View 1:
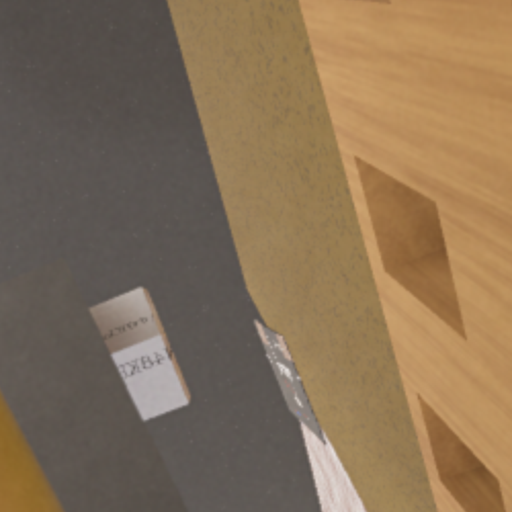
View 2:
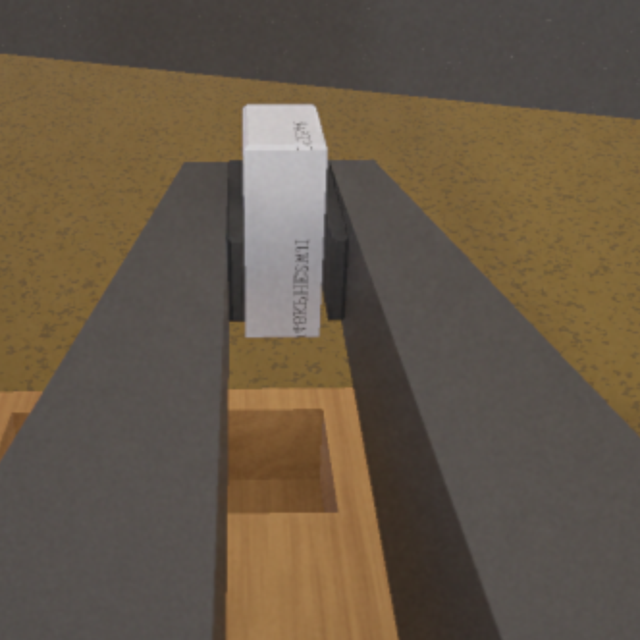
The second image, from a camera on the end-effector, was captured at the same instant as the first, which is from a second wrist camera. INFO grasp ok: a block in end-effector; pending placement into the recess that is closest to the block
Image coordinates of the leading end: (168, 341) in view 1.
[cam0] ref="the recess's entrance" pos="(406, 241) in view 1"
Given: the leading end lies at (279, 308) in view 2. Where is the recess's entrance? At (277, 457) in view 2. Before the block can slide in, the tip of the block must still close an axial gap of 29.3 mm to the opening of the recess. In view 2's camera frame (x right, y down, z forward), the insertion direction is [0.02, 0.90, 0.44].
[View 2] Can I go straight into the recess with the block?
Yes. It's lined up and straight, so slide it straight in.
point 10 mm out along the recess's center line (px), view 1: (321, 275)
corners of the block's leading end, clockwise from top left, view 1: (147, 290), (170, 346), (190, 396), (165, 335)
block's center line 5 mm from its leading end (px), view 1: (129, 356)
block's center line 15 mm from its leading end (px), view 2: (280, 212)
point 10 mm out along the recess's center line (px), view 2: (277, 408)
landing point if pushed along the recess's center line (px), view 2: (277, 463)
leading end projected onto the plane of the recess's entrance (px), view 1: (411, 245)

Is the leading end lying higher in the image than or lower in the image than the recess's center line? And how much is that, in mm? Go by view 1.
lower, 1 mm

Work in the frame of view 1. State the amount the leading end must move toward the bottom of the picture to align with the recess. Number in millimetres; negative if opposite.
-1
